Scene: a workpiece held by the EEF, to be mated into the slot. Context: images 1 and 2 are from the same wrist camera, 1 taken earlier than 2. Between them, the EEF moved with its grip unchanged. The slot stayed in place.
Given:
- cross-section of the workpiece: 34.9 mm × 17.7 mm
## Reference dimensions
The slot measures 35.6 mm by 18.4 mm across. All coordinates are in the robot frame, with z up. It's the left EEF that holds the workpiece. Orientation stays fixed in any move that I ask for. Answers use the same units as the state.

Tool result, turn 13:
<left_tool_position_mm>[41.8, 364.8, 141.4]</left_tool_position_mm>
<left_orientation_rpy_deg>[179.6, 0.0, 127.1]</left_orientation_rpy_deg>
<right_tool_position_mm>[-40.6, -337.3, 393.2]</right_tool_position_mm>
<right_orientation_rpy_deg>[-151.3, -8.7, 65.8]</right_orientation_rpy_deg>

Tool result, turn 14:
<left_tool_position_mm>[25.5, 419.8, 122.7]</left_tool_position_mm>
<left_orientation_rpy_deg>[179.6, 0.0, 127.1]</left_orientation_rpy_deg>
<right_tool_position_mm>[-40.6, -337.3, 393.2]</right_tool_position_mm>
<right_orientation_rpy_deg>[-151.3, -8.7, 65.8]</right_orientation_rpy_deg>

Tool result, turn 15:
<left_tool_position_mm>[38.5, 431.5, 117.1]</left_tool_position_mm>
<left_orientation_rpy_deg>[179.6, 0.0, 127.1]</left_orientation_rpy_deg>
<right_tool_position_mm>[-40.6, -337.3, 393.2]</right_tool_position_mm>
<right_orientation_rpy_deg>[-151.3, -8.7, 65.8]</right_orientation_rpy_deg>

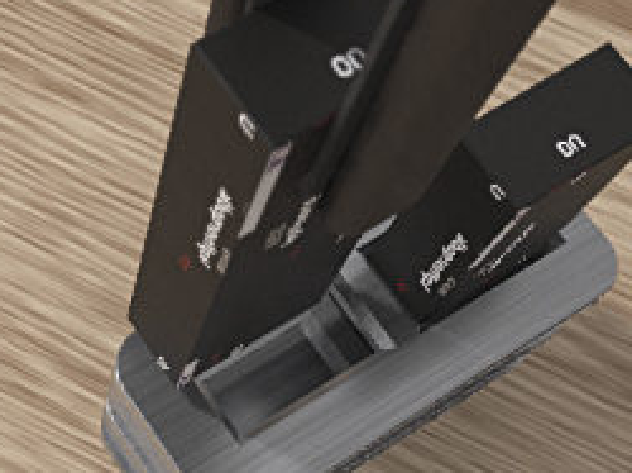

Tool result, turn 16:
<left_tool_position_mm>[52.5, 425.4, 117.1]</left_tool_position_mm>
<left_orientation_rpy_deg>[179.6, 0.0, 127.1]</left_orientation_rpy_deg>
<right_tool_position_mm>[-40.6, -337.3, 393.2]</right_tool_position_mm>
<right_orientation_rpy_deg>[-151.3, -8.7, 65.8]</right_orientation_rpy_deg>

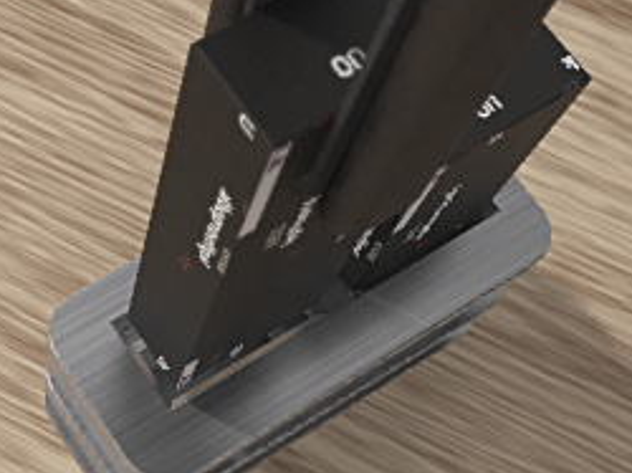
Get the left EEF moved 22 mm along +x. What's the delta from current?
[22.0, 0.0, 0.0]
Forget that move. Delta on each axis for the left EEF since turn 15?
[14.0, -6.1, 0.0]
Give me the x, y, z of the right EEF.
[-40.6, -337.3, 393.2]
